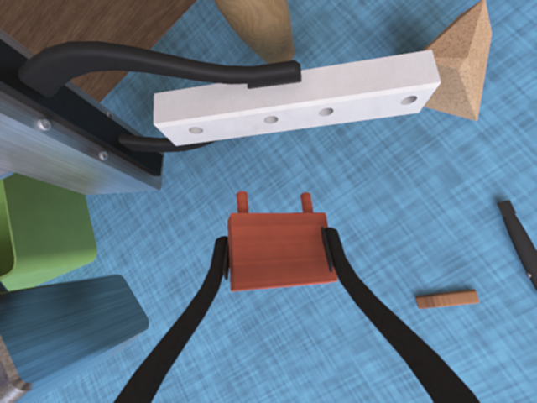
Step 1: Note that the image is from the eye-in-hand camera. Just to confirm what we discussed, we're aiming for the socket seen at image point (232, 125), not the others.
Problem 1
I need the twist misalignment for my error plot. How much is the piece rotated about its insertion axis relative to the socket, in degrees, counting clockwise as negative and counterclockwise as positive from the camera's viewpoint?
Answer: -24°
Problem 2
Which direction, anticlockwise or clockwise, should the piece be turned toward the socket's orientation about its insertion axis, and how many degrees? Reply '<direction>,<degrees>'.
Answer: anticlockwise,24
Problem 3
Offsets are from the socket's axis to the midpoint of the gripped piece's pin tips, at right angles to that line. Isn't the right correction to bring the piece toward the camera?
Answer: Yes
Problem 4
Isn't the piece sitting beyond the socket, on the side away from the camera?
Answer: Yes
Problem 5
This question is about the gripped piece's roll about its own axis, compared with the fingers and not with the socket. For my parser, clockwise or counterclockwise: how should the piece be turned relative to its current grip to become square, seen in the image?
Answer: counterclockwise
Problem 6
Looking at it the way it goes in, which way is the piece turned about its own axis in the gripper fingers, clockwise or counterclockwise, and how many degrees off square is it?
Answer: 21° clockwise
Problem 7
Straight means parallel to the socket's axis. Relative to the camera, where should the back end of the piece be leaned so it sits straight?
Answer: Away from the camera
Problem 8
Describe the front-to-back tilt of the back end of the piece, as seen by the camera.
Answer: Leaning toward the camera
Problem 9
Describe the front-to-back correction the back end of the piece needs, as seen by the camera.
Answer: Leaning away from the camera
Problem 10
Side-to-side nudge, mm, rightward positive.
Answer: -16.8 mm
